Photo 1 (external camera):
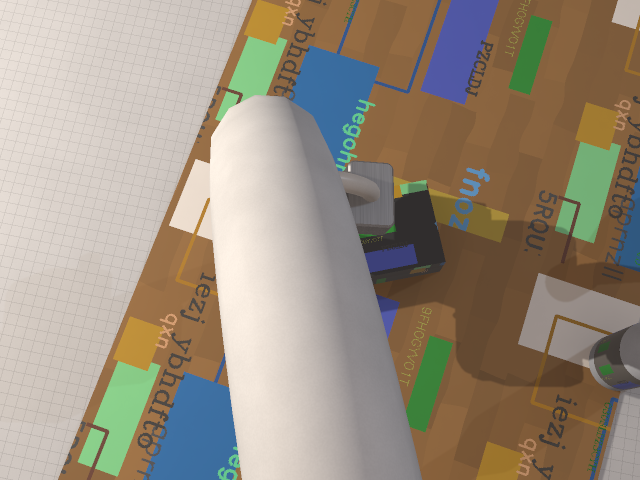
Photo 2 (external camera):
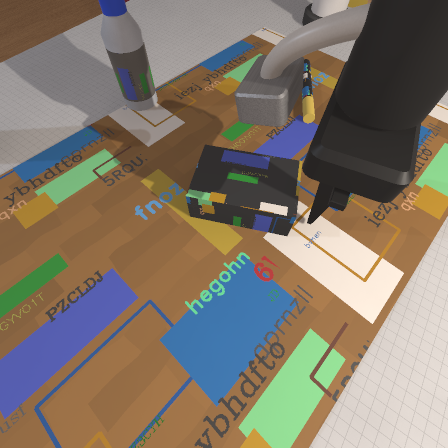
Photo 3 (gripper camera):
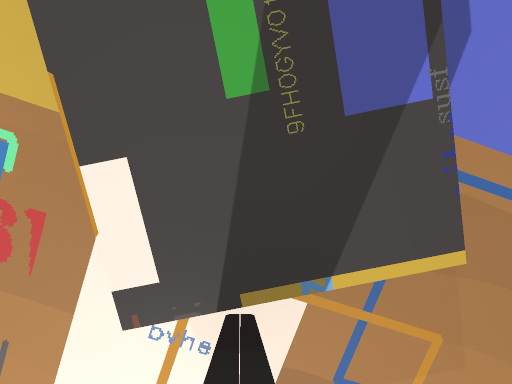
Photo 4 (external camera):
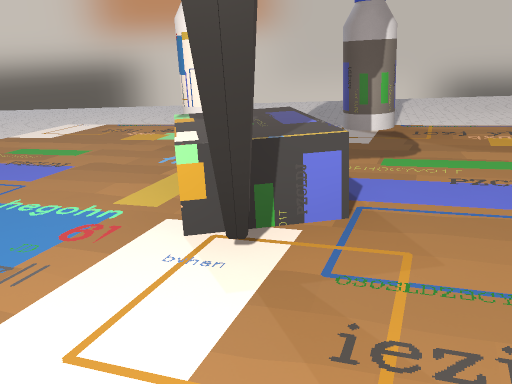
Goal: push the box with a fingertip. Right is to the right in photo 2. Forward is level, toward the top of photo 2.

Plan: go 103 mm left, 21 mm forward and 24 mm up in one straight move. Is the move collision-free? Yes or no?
No
